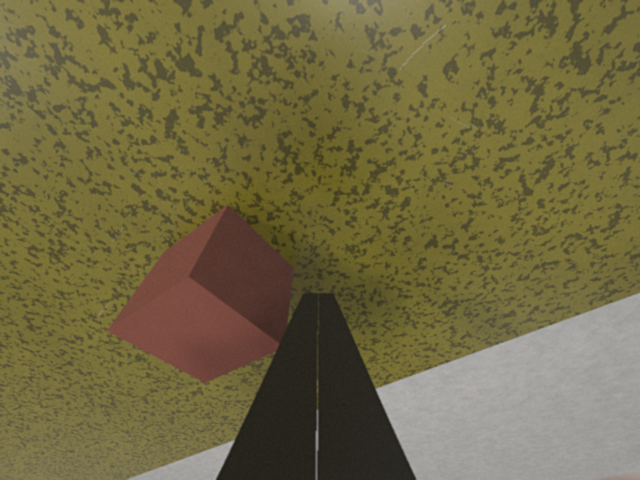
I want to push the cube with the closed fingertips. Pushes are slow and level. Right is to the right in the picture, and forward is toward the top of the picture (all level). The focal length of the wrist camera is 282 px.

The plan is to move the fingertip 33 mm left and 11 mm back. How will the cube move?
It slides along with almost no turn.
